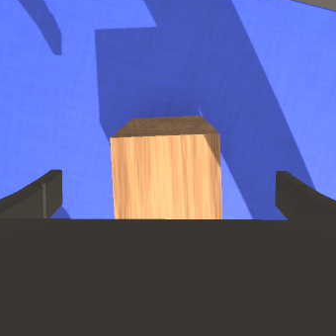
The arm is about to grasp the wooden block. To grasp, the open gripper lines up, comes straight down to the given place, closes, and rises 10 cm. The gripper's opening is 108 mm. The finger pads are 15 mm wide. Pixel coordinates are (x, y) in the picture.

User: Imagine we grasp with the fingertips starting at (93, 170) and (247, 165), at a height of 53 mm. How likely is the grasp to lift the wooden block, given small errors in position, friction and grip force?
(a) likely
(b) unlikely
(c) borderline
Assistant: a
